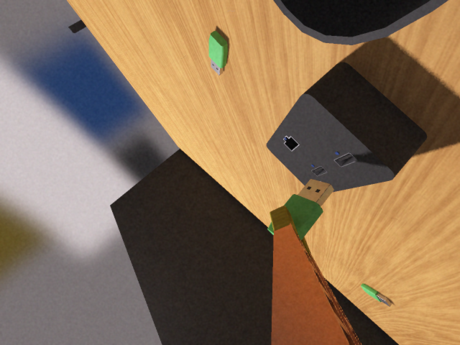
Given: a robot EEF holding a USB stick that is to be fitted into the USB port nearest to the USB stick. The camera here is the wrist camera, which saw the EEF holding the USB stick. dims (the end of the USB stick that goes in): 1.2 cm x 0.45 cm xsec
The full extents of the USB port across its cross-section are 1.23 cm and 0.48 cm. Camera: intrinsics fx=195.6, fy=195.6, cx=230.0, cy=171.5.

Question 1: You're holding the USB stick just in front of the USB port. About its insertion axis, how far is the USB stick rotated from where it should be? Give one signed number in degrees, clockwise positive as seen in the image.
+31°
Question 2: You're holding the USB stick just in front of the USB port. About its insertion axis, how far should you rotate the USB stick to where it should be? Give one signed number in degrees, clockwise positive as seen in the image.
-31°
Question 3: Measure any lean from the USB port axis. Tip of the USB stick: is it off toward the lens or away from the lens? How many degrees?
Toward the lens, 4°
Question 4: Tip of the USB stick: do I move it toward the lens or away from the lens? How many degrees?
Away from the lens, 4°
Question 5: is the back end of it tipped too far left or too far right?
right
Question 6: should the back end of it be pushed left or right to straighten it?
left
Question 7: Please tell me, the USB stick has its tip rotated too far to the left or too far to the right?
Too far to the left.
